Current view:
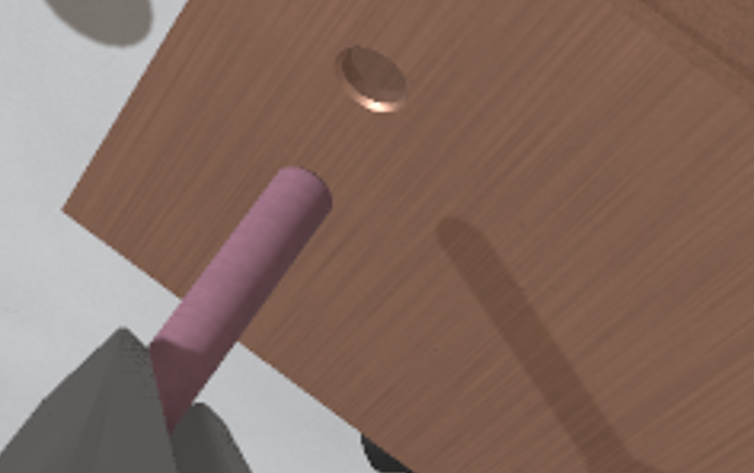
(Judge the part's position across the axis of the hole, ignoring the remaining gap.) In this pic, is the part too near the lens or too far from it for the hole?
Too far
